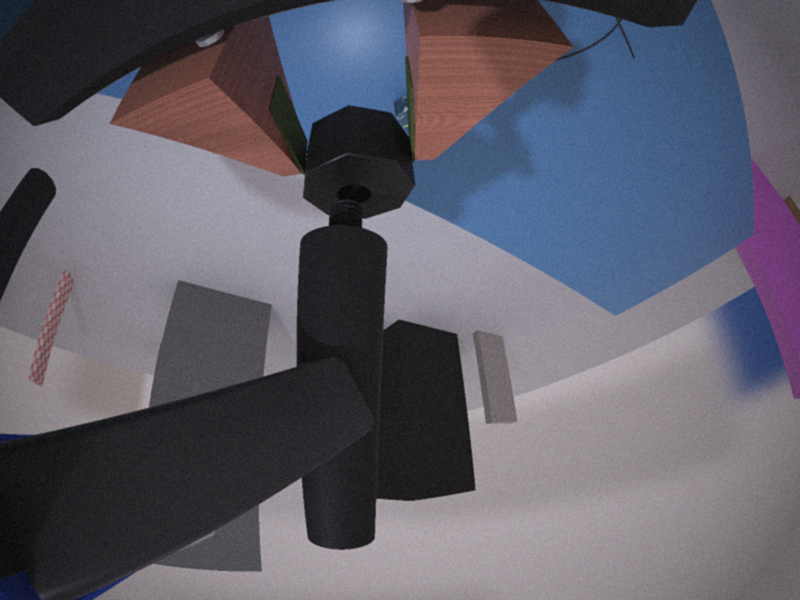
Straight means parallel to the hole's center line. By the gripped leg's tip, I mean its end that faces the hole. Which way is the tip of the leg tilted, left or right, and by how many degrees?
Right, 3 degrees

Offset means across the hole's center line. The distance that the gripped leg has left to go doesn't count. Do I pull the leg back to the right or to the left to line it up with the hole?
right

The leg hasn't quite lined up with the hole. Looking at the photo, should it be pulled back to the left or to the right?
It should be pulled back to the right.

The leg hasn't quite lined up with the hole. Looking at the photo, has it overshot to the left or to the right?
It has overshot to the left.

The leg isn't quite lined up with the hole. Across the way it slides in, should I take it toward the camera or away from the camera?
away

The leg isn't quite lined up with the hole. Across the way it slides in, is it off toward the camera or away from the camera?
toward

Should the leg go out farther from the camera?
Yes
